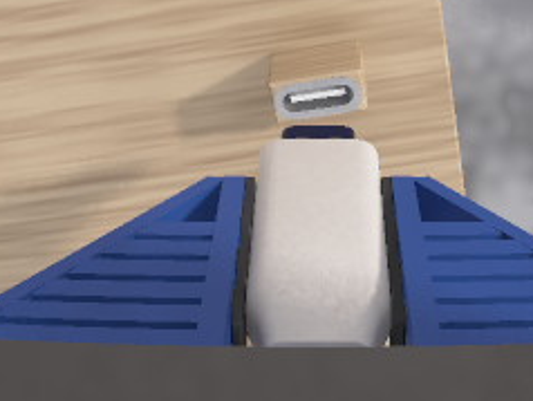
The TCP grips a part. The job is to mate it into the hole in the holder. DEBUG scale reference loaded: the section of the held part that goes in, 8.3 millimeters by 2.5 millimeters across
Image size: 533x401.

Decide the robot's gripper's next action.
Roll the part 10° anticlockwise, as seen from its rear end. Then guide it straight in.
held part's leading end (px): (318, 134)
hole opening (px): (318, 98)
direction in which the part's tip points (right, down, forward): [0.00, -0.44, 0.90]
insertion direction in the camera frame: [0.00, -0.44, 0.90]
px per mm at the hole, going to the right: 8.3
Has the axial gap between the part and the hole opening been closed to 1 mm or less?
no
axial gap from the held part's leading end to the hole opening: 9.0 mm
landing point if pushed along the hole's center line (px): (318, 97)
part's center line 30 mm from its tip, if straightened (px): (318, 298)
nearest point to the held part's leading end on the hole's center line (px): (317, 135)
